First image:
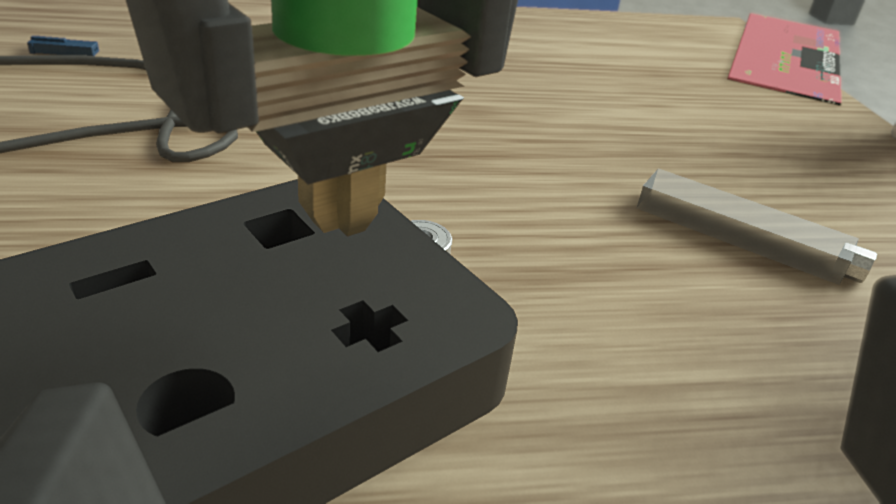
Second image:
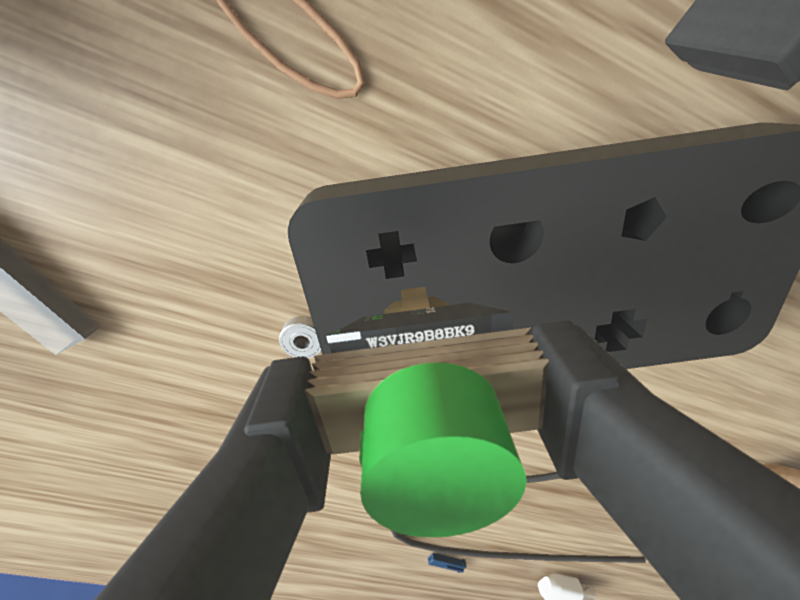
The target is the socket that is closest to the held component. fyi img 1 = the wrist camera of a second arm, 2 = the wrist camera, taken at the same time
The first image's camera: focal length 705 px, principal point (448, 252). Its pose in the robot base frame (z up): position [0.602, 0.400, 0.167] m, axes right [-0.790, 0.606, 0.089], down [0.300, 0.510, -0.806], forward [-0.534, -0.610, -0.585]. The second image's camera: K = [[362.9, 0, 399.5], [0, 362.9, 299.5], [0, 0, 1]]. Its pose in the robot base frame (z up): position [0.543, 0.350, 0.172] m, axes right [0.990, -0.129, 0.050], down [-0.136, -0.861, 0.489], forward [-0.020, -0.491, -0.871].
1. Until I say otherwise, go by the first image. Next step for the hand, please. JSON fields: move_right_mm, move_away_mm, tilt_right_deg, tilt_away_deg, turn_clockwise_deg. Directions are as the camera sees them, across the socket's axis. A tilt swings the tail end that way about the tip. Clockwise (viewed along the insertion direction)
{"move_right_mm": 5.9, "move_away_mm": -0.6, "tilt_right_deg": 0, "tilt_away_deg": 0, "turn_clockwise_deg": 0}

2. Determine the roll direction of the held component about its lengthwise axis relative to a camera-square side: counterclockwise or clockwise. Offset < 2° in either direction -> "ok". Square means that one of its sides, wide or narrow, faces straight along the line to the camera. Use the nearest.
counterclockwise
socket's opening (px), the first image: (370, 325)
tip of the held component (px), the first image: (342, 220)
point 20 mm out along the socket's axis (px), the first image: (372, 249)
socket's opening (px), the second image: (391, 255)
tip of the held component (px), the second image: (414, 305)
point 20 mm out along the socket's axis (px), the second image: (394, 284)
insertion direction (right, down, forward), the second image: [-0.05, -0.49, 0.87]
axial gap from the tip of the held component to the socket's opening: 26.1 mm
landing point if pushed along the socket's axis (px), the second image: (408, 264)
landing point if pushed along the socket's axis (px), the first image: (342, 323)
